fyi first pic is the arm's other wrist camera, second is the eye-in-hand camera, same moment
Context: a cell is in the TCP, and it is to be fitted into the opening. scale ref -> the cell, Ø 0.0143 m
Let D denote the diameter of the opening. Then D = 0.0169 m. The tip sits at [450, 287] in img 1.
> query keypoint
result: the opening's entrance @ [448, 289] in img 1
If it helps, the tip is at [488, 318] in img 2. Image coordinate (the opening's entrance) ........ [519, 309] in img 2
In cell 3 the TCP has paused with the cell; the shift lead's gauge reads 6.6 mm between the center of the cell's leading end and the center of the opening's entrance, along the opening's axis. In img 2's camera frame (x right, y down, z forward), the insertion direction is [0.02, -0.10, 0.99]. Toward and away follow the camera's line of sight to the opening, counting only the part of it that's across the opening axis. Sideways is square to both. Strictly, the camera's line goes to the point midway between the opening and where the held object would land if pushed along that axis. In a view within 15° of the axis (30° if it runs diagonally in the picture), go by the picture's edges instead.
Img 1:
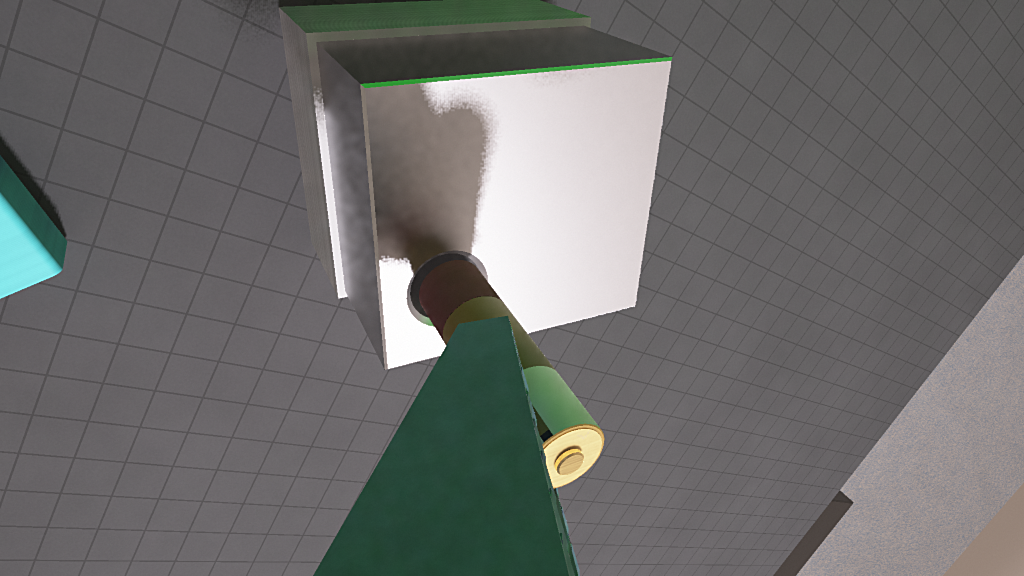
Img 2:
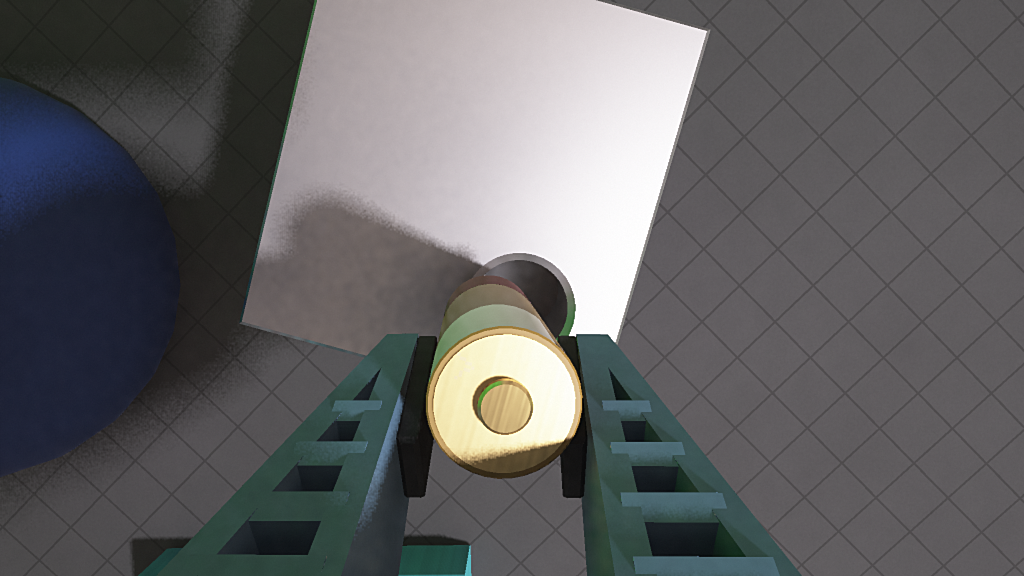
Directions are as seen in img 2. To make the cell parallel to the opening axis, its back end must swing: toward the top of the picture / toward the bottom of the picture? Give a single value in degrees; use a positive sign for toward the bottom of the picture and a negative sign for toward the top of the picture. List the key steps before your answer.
Tip at [488, 318]
50 mm back along its center line: [504, 404]
If it were straight, that would be at [458, 398]
The difference has a component of 6.0 px toward the bottom of the picture
At about 10.83 px/mm, that's 6.0 / 10.83 = 0.6 mm
Its back end leans asin(0.6 / 50) = 1° that way, so its tip points toward the top of the picture
So: -1
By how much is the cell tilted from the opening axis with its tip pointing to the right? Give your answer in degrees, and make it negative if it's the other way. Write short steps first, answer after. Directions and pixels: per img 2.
Tip at [488, 318]
50 mm back along its center line: [504, 404]
If it were straight, that would be at [458, 398]
The difference has a component of 45.9 px to the right
At about 11.06 px/mm, that's 45.9 / 11.06 = 4.2 mm
Its back end leans asin(4.2 / 50) = 5° that way, so its tip points to the left
So: -5
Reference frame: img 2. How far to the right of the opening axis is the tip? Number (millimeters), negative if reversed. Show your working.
Tip at [488, 318], opening at [519, 309]
Gap along the axis ≈ 6.6 mm
Pushed straight in, it lands at [490, 312]
Its miss has a component of 29.1 px to the left
Scale that way ≈ 5.77 px/mm
Offset = 29.1 / 5.77 = 5.0 mm
So: -5.0
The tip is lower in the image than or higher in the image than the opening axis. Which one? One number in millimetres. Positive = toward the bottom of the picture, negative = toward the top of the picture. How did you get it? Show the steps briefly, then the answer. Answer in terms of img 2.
Tip at [488, 318], opening at [519, 309]
Gap along the axis ≈ 6.6 mm
Pushed straight in, it lands at [490, 312]
Its miss has a component of 3.7 px toward the bottom of the picture
Scale that way ≈ 5.72 px/mm
Offset = 3.7 / 5.72 = 0.6 mm
So: +0.6
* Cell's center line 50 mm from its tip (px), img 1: [567, 459]
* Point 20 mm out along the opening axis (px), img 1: [483, 337]
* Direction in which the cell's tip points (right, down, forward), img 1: [-0.44, -0.55, 0.71]
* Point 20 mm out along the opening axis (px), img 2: [518, 327]
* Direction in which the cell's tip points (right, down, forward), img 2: [-0.07, -0.11, 0.99]
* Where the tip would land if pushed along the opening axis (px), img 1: [439, 273]
